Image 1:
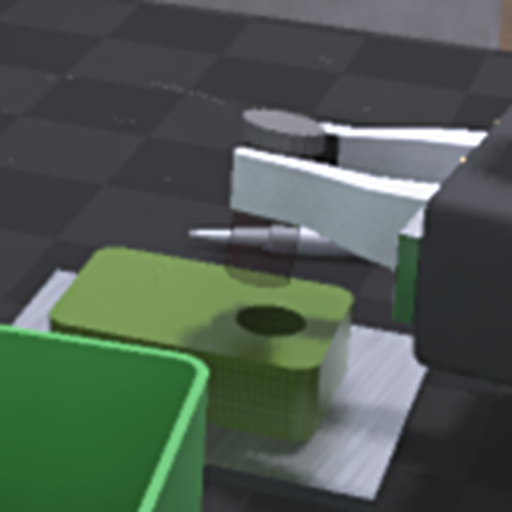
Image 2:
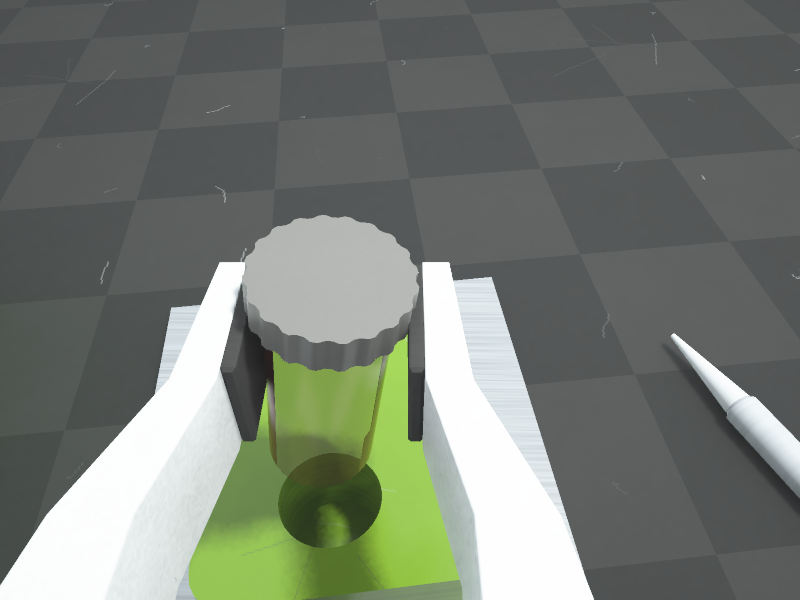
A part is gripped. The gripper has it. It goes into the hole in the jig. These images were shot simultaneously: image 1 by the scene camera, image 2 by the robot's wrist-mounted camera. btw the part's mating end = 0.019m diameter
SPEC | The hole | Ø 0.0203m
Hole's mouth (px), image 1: [270, 320]
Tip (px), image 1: [257, 277]
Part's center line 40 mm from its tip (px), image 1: [280, 141]
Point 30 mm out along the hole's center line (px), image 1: [276, 222]
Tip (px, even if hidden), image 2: [321, 442]
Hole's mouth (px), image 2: [330, 497]
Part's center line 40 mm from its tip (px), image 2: [330, 301]
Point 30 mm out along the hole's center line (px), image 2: [311, 406]
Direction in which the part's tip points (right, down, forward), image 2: [-0.13, 0.66, 0.74]
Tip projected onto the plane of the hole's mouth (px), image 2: [328, 477]
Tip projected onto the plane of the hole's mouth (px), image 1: [254, 317]
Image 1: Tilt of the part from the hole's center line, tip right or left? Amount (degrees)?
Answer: Left, 6 degrees
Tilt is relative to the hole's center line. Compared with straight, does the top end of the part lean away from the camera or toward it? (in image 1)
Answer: away
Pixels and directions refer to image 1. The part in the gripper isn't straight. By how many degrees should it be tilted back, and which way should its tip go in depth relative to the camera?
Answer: 7°, tip away from the camera
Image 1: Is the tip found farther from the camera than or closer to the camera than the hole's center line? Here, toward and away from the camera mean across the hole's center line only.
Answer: Farther
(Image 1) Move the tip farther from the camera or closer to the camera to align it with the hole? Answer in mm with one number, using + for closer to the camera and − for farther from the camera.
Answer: 0.8
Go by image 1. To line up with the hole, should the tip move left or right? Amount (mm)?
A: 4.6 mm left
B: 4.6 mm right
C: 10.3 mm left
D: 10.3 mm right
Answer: B
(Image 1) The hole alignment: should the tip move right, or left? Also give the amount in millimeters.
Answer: Right, 4.6 mm
